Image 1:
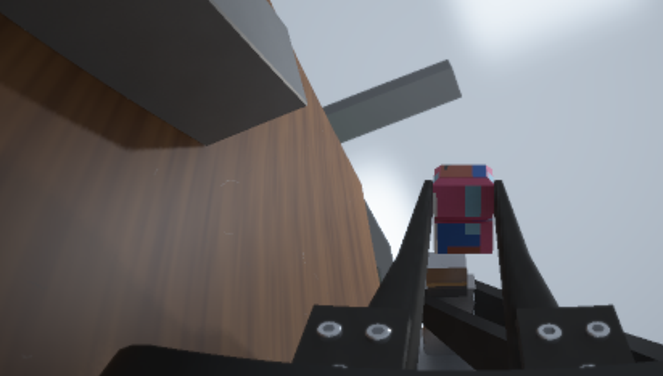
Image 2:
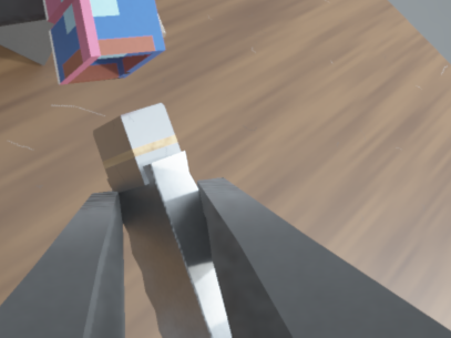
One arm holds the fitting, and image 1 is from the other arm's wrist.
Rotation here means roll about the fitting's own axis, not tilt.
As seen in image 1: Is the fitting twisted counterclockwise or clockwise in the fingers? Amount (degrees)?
Counterclockwise, 29°

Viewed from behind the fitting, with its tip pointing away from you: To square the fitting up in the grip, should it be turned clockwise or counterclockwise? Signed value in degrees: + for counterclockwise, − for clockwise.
29

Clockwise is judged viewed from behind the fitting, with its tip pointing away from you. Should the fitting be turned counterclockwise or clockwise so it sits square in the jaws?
Counterclockwise

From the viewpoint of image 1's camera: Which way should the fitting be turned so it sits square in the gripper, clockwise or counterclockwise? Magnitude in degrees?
Clockwise, 29°
